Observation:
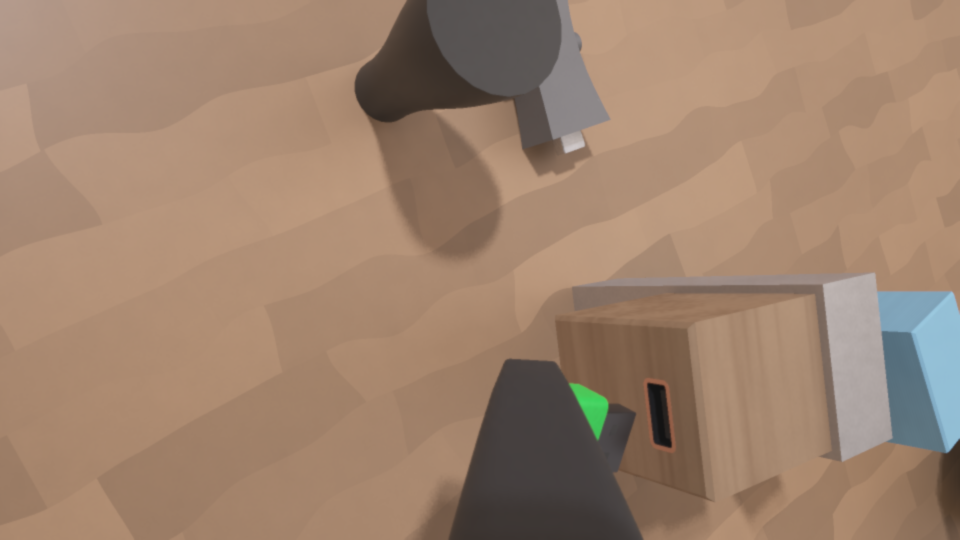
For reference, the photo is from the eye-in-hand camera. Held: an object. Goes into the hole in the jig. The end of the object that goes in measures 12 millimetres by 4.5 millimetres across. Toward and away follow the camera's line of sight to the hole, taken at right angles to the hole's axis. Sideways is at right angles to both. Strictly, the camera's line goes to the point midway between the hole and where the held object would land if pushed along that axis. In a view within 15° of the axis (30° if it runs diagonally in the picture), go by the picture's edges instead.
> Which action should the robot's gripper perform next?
Swing the object's tail end 9.5° down in the image and 17.3° farther from the camera, pivoting on its leading end. Roll it 16.8° counterclockwise, as seen from its tail end. Shift the object 1.6 mm up in the image and 0.5 mm farther from the camera. Then slide it straight in.
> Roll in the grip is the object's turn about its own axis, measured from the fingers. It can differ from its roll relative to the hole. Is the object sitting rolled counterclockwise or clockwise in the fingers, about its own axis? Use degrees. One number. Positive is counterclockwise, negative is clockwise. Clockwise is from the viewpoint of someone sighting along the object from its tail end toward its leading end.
-1.2
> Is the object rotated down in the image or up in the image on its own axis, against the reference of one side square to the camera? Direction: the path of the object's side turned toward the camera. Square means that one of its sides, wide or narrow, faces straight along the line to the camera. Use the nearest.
down
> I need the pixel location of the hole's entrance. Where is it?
[659, 414]
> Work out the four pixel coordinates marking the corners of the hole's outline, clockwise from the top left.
[646, 382], [665, 385], [672, 448], [653, 443]
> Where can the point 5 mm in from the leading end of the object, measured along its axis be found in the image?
[602, 438]
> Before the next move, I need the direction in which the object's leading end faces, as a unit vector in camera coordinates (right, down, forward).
[0.72, 0.16, 0.68]
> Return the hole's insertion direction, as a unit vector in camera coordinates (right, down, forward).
[0.85, -0.12, 0.52]
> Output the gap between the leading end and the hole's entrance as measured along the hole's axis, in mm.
12.1 mm
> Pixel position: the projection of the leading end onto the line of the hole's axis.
[613, 429]
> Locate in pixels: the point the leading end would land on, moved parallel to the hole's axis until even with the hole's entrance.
[664, 422]
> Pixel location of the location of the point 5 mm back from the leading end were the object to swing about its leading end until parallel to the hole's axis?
[598, 444]
